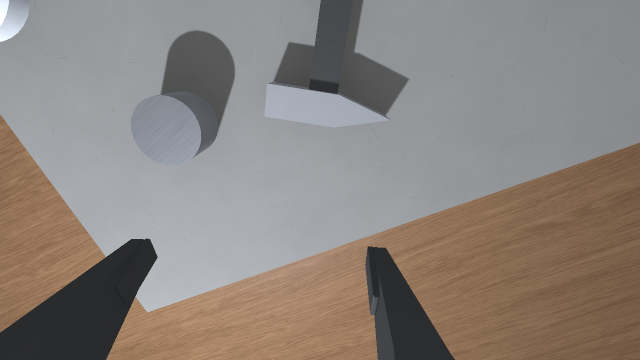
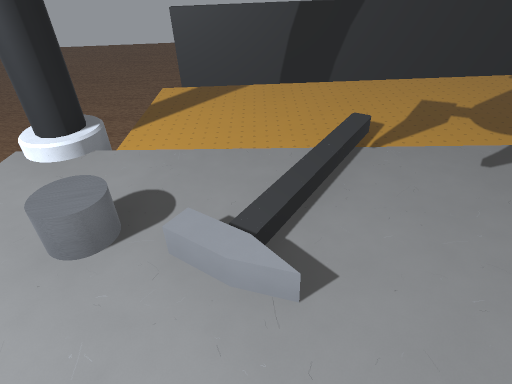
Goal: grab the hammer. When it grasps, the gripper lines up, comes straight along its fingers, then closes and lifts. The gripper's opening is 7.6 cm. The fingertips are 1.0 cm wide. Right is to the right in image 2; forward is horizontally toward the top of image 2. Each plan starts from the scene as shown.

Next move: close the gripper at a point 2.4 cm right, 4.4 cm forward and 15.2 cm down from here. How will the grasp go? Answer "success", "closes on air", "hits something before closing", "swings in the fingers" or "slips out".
slips out

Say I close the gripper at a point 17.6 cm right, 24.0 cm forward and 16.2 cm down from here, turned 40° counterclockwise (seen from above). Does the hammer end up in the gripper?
No.
